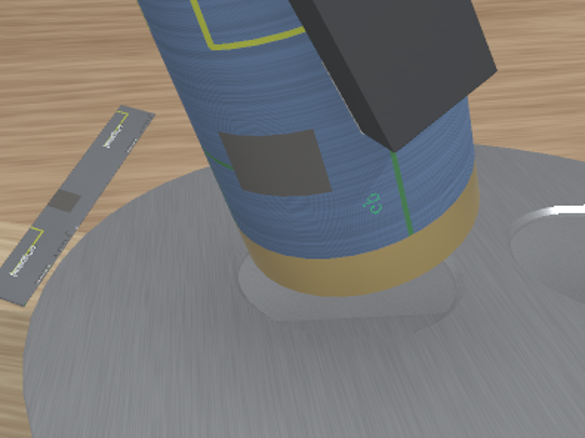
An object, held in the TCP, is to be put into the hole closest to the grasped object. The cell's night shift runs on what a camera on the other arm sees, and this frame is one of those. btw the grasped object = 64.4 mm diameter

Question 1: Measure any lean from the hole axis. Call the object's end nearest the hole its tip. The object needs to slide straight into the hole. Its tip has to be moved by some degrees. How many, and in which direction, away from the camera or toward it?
16 degrees, toward the camera.

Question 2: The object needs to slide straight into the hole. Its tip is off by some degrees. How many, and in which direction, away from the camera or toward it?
16 degrees, away from the camera.

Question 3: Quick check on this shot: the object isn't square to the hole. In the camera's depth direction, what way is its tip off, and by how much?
Away from the camera, 16°

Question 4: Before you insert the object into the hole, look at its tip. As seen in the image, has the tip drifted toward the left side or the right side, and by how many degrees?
The right side, 15 degrees

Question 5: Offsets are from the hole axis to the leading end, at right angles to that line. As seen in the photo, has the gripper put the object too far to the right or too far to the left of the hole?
It has put it too far to the right.

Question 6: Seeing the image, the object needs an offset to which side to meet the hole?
The left

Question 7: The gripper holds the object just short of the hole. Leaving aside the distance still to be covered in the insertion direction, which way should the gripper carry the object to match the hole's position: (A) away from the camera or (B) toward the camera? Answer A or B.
A
